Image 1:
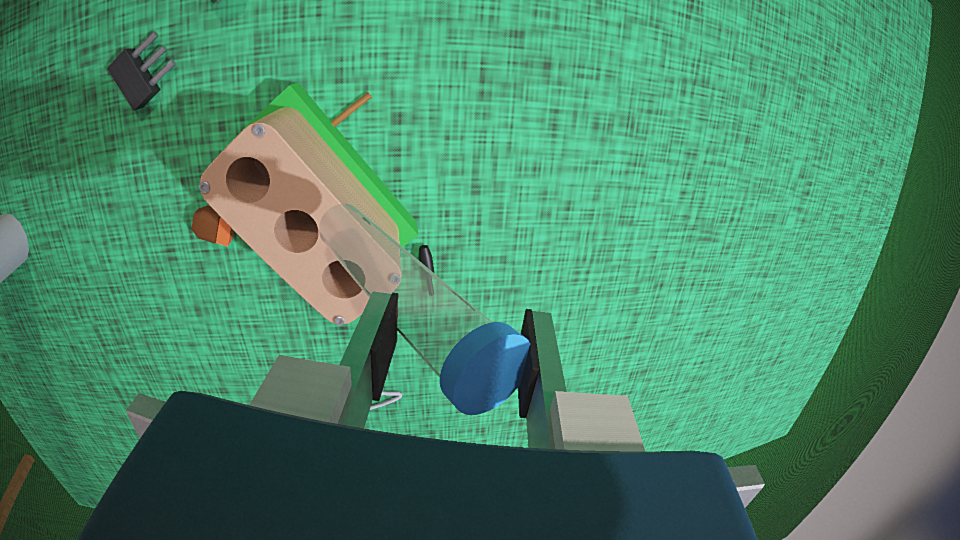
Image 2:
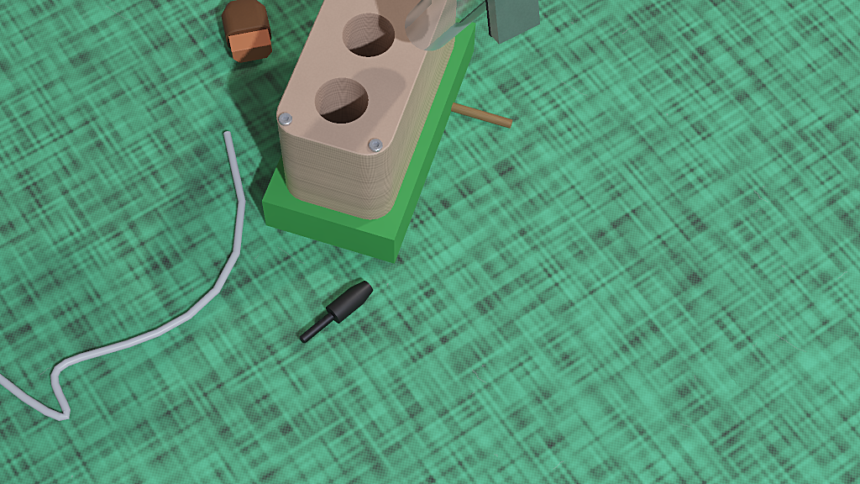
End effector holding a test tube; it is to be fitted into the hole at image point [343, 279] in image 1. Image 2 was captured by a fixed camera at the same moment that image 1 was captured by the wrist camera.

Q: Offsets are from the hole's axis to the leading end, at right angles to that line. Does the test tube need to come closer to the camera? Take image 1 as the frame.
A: No.
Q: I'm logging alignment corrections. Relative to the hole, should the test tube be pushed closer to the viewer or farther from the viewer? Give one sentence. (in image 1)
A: It should be pushed farther from the viewer.
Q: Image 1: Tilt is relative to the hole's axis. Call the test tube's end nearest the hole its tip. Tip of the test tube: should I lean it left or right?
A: Right.
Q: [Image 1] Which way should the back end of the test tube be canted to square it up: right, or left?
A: It should be canted left.
